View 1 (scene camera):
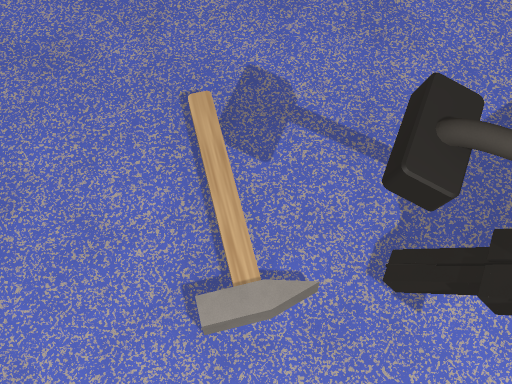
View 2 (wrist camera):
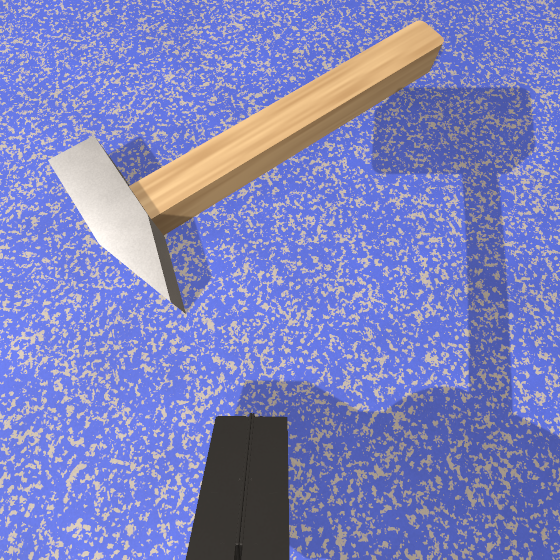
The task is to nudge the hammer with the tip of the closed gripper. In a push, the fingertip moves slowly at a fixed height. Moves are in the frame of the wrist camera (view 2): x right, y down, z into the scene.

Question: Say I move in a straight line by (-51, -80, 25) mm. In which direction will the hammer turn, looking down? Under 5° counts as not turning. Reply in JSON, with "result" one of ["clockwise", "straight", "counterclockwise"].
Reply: {"result": "clockwise"}

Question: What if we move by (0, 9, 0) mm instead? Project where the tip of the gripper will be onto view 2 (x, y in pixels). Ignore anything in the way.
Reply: (252, 453)

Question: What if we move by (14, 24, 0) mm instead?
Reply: (289, 494)

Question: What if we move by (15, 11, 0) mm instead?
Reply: (293, 457)
